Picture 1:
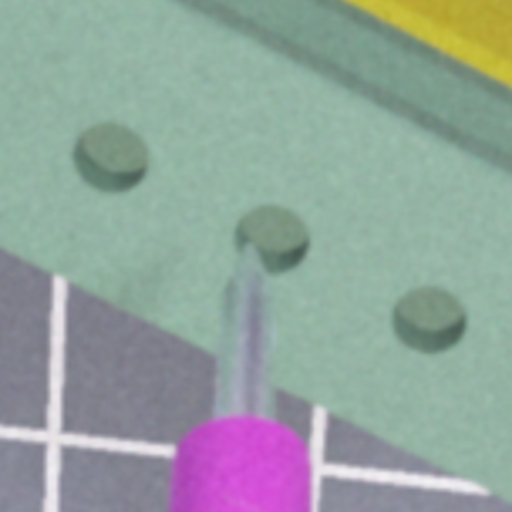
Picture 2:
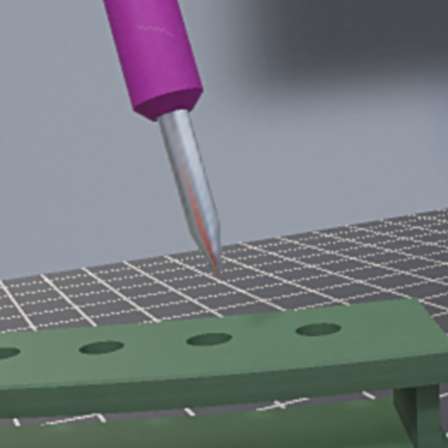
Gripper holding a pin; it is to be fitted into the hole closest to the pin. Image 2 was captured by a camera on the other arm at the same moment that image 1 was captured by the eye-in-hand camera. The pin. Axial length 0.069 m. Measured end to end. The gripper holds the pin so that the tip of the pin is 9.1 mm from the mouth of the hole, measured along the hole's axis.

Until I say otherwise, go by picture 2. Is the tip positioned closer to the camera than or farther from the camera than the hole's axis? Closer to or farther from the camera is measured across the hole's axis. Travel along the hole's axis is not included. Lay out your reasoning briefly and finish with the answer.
Picture 2: tip at (218, 276), hole at (209, 339)
Picture 1: tip at (250, 245), hole at (271, 239)
Let g be the gap along the axis, d the offset away from picture 2's camera, and s the offset to the right in picture 2
s ≈ 2.1 mm
In picture 2 it looks 7.9 mm out along the axis: 0.96 g + 0.27 d = 7.9
In picture 1 it looks 0.9 mm out along the axis: 0.44 g + 0.88 d - 0.17 s = 0.9
Solving: g = 9.1 mm, d = -3.1 mm
So: closer
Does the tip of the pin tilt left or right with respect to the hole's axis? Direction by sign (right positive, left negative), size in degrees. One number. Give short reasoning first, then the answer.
Tip at (218, 276)
30 mm back along its center line: (155, 56)
If it were straight, that would be at (196, 42)
The difference has a component of 42.4 px left
At about 7.73 px/mm, that's 42.4 / 7.73 = 5.5 mm
Its tail end leans asin(5.5 / 30) = 11° that way, so its tip points right
So: 11
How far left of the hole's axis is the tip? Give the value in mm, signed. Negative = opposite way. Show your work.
Tip at (218, 276), hole at (209, 339)
Gap along the axis ≈ 9.1 mm
Pushed straight in, it lands at (225, 344)
Its miss has a component of 15.8 px right
Scale that way ≈ 7.54 px/mm
Offset = 15.8 / 7.54 = 2.1 mm
So: -2.1
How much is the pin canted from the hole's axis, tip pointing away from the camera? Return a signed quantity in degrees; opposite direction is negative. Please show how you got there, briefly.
If it were straight, the pin would be seen about 78° from end-on
It's seen about 89° from end-on
Its tail end leans 89 - 78 = 11° farther from the camera, so its tip points closer to the camera
So: -11
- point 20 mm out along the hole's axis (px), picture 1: (242, 354)
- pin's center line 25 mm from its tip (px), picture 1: (241, 478)
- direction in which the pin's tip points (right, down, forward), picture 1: [0.00, -0.62, 0.78]
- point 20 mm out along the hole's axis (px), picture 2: (194, 191)
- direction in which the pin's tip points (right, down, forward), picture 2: [0.28, 0.96, -0.09]
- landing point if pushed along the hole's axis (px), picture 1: (263, 198)
